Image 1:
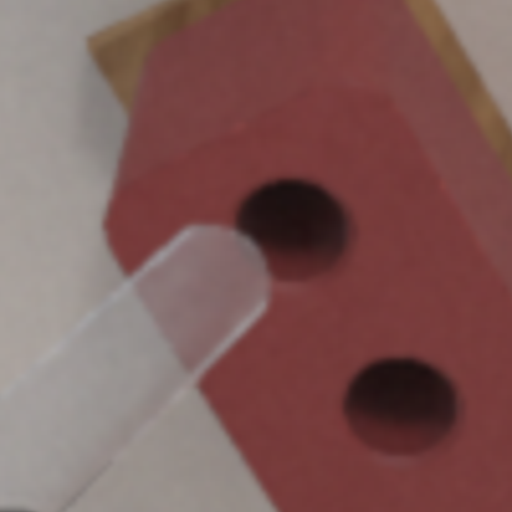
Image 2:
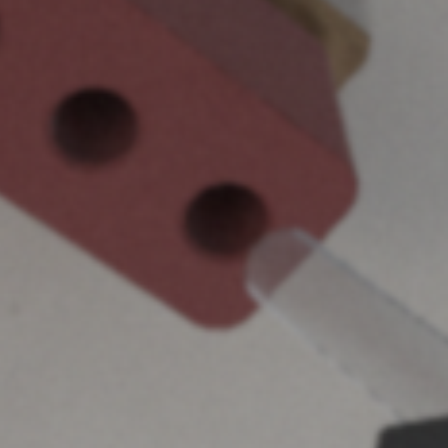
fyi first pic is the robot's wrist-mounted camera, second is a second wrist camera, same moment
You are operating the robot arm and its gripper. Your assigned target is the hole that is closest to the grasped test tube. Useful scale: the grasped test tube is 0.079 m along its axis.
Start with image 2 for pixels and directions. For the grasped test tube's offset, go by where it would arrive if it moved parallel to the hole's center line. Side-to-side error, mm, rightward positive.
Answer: 6.1 mm

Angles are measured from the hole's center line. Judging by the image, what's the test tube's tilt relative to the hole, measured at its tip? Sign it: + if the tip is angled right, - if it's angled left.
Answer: -20°

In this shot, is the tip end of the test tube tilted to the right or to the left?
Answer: It's tilted to the left.

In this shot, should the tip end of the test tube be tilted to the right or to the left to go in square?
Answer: It should be tilted to the right.

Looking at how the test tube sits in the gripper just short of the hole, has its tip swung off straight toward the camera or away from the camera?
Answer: Its tip has swung 7° away from the camera.
